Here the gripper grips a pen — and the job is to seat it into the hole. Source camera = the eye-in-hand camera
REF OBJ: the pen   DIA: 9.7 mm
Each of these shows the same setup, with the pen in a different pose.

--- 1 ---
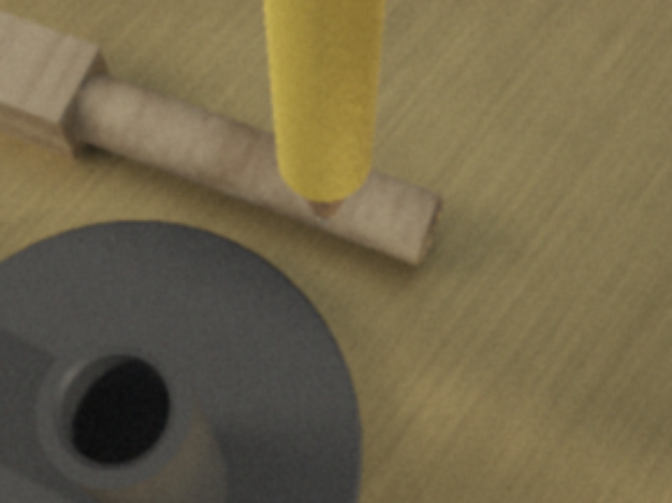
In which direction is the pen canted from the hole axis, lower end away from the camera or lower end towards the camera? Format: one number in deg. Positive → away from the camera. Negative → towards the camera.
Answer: 0

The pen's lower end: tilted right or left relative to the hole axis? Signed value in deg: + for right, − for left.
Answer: 0

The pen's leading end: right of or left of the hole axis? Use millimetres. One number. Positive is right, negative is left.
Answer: 28

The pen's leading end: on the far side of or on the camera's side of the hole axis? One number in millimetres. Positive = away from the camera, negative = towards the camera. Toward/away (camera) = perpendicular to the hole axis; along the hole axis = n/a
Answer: 13

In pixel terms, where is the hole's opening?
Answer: (114,406)

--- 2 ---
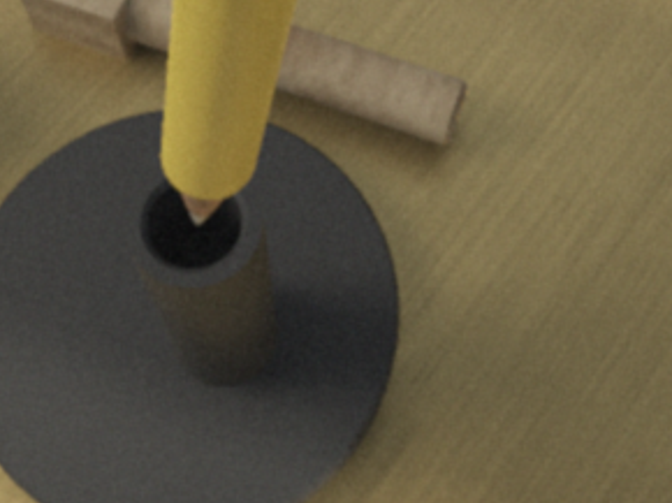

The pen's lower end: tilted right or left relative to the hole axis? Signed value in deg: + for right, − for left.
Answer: -8

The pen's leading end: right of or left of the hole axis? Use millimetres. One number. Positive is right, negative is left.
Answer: 1

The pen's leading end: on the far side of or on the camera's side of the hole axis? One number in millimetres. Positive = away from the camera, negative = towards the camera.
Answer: -5

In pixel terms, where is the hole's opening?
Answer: (194,220)

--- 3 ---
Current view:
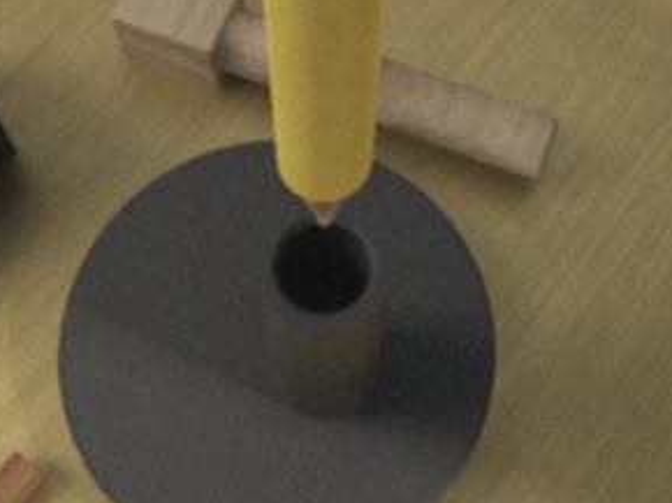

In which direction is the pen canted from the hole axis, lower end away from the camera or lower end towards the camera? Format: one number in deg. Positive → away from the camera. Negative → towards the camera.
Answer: 0

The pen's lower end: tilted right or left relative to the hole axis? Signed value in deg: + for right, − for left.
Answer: 0

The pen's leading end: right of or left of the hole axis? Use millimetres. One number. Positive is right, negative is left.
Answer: 0

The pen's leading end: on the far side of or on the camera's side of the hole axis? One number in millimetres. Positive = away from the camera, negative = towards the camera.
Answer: 0

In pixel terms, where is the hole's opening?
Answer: (324,265)

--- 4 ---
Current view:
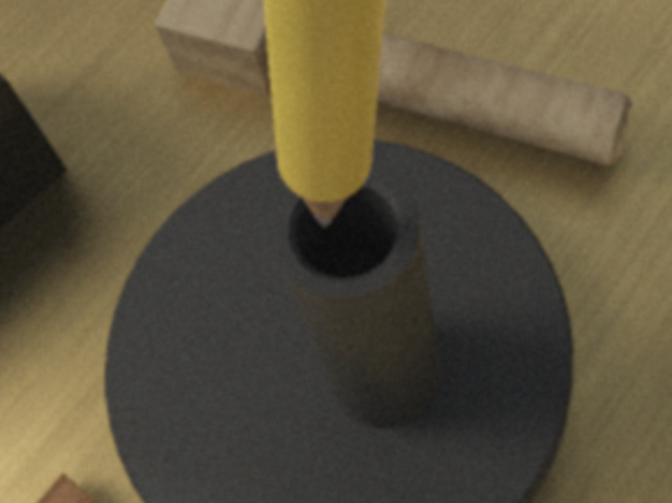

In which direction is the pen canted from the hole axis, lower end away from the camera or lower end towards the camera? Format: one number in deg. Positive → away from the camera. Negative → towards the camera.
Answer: 6

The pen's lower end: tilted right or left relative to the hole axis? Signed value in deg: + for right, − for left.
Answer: -6

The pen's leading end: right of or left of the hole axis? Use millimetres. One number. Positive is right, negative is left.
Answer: -2

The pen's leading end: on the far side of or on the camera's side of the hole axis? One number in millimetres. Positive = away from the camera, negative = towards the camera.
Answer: 1

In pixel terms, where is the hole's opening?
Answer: (345,227)

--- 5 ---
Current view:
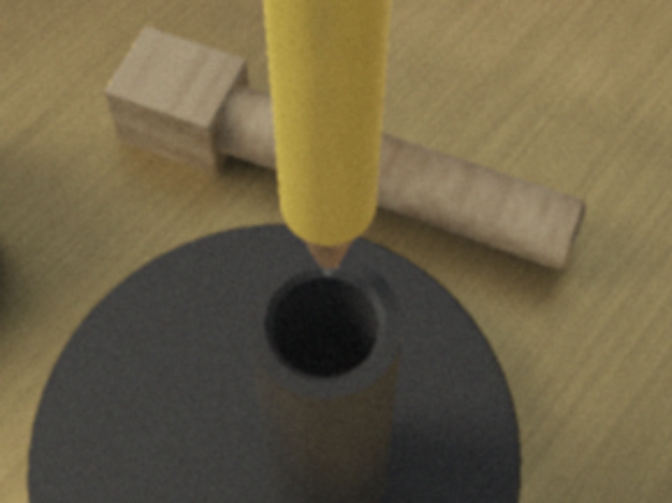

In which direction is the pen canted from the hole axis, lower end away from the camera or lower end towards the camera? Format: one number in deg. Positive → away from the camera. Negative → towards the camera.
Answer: 4

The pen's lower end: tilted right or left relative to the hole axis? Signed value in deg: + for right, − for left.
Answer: 0

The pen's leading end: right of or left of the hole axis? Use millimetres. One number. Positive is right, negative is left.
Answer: 0

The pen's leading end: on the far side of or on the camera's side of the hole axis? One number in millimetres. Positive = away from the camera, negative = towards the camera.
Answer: 5

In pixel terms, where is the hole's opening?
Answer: (325,323)

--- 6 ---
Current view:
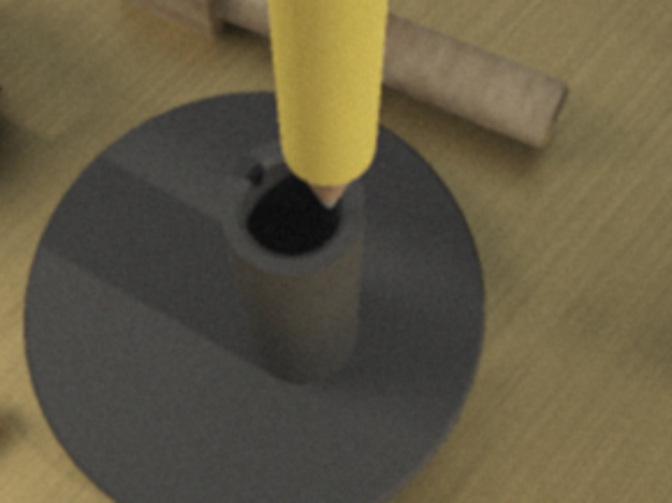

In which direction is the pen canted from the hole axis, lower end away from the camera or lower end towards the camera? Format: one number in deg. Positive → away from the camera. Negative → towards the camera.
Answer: 2

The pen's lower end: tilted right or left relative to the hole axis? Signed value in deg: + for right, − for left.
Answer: 0

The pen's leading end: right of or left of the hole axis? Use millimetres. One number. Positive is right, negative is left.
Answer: 4

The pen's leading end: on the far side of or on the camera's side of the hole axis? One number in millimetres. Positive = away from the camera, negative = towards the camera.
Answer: -1

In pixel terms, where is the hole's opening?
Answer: (292,205)

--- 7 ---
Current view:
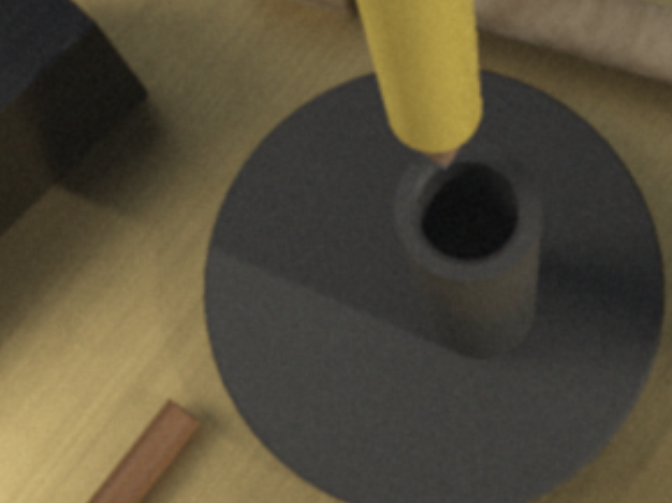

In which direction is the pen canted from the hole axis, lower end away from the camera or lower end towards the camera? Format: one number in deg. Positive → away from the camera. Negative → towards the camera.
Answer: 0

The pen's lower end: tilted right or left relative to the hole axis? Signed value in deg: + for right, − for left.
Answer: 0

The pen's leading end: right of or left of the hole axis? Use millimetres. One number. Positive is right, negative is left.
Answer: -2

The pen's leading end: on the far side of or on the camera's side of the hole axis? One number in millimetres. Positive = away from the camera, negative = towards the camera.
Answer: 5

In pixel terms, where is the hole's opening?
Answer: (467,208)

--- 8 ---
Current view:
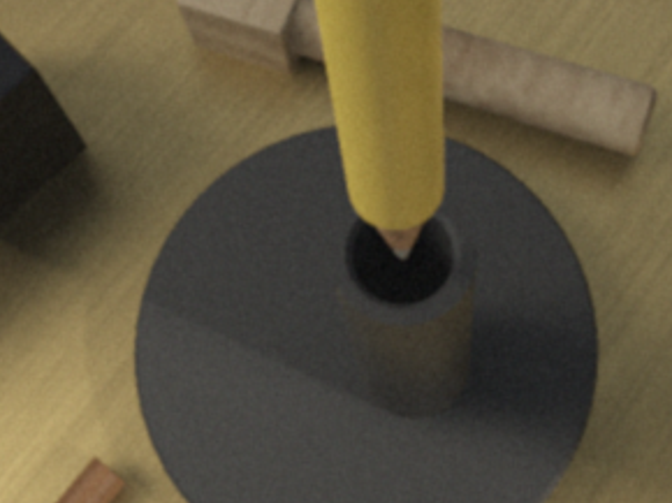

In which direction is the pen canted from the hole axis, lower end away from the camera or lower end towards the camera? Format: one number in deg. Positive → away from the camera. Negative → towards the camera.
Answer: -3

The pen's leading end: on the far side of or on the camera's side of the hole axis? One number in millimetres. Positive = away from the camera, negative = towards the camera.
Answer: -2

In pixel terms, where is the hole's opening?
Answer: (402,252)
